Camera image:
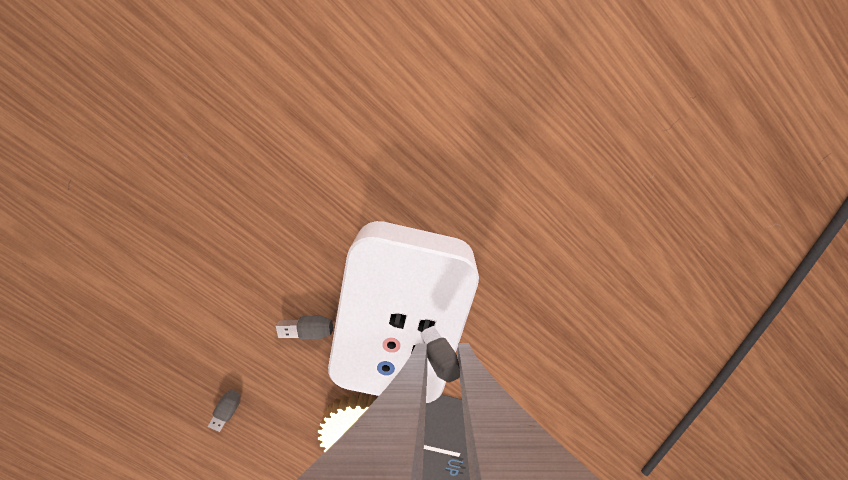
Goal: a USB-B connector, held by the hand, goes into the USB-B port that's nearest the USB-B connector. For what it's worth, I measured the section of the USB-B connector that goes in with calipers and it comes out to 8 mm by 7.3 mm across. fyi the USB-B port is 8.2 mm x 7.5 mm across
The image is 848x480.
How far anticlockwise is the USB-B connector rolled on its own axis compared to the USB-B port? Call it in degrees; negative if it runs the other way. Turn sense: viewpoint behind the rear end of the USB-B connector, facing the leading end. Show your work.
Across its leading end, its midline runs from (421, 338) to (435, 332)
Matched to the USB-B port, that would run from (421, 335) to (435, 335)
So it's rolled about 27° anticlockwise
=> +27
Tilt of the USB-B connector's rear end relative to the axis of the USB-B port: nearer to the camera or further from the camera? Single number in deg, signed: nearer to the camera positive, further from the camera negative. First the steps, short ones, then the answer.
Leading end at (428, 335)
20 mm back along its center line: (443, 360)
If it were straight, that would be at (427, 365)
The difference has a component of 3.8 px nearer to the camera
At about 1.93 px/mm, that's 3.8 / 1.93 = 2.0 mm
Its rear end leans asin(2.0 / 20) = 6° that way, so its leading end points further from the camera
=> +6
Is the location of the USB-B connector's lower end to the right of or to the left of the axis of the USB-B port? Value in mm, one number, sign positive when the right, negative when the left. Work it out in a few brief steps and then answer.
Leading end at (428, 335), USB-B port at (426, 326)
Gap along the axis ≈ 7.5 mm
Pushed straight in, it lands at (428, 325)
Its miss has a component of 2.6 px to the right
Scale that way ≈ 2.05 px/mm
Offset = 2.6 / 2.05 = 1.3 mm
=> +1.3
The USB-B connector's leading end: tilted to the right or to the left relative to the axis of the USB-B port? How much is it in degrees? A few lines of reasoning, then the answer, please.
Leading end at (428, 335)
20 mm back along its center line: (443, 360)
If it were straight, that would be at (427, 365)
The difference has a component of 15.9 px to the right
At about 2.4 px/mm, that's 15.9 / 2.4 = 6.6 mm
Its rear end leans asin(6.6 / 20) = 19° that way, so its leading end points to the left
=> left, 19°
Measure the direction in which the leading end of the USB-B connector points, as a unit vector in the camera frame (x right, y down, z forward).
[-0.30, -0.26, 0.92]
